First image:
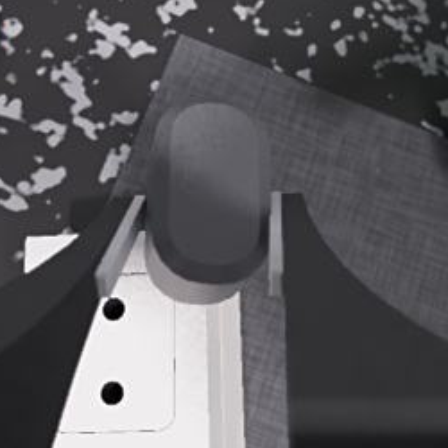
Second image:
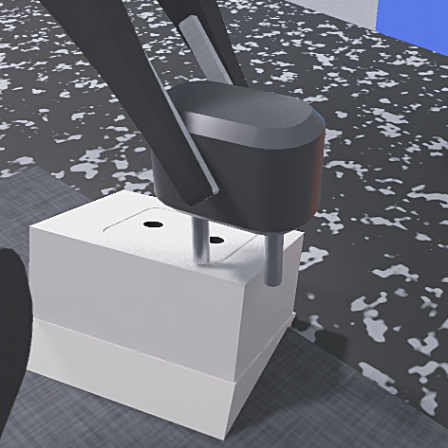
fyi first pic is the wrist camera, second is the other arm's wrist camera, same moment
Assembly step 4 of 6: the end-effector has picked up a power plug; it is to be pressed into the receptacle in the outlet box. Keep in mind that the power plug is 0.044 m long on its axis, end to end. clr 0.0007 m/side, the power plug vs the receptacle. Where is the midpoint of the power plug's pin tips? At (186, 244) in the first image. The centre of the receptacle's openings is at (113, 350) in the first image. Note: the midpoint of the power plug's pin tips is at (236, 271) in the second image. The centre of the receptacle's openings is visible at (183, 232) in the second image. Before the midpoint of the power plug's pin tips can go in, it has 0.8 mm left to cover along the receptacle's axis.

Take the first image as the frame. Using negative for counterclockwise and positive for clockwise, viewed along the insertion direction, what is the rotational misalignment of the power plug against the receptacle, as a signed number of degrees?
+2°
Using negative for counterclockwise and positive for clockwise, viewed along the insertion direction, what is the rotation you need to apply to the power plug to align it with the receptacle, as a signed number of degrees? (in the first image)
-2°
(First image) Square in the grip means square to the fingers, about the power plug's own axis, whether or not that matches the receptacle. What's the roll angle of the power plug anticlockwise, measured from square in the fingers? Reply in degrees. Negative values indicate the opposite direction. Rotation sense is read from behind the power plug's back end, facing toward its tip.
0
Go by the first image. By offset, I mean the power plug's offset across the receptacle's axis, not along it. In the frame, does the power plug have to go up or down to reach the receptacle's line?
It has to go down in the frame.
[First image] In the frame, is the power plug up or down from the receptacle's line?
It's up from the line in the frame.
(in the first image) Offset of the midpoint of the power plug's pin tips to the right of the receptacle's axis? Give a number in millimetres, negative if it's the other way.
17.0
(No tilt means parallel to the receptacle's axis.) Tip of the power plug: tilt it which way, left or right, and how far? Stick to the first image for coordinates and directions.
16° to the right
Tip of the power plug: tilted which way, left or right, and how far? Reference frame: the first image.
16° to the left
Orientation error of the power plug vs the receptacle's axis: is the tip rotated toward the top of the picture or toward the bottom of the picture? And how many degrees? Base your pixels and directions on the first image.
down, 1°
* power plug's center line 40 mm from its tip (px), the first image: (211, 187)
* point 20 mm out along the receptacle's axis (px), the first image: (88, 339)
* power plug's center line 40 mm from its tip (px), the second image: (235, 119)
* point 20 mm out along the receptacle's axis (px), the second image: (188, 162)
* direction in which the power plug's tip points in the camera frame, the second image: [-0.02, 0.85, 0.53]
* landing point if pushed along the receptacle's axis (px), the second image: (235, 274)
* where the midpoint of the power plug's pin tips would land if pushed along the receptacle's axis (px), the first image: (187, 245)
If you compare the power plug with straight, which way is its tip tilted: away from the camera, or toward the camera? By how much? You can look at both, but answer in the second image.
Away from the camera, 15 degrees
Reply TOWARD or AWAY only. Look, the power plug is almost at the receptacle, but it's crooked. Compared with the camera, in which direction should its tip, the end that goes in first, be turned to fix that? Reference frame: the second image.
TOWARD
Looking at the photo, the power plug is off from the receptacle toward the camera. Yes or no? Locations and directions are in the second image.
Yes
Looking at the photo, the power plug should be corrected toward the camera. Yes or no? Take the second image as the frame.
No
